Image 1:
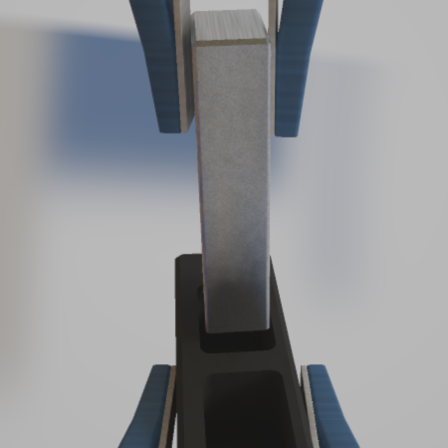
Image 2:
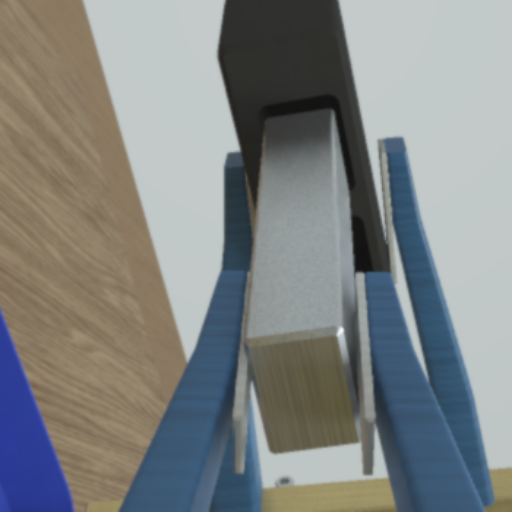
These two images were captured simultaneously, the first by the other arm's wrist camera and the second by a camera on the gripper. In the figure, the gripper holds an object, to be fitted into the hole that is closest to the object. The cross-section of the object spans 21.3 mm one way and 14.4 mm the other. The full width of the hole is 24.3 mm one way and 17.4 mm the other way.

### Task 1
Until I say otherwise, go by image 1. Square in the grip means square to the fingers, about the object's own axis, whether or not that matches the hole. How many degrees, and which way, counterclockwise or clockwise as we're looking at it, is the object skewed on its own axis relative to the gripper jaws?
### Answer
10.6 degrees counterclockwise

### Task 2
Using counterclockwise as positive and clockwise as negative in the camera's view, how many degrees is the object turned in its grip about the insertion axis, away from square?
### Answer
+10.6°

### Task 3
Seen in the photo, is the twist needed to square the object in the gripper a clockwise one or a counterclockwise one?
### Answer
It's a clockwise twist.

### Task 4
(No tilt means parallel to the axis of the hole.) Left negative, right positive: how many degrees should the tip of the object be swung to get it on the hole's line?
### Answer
-1.8°
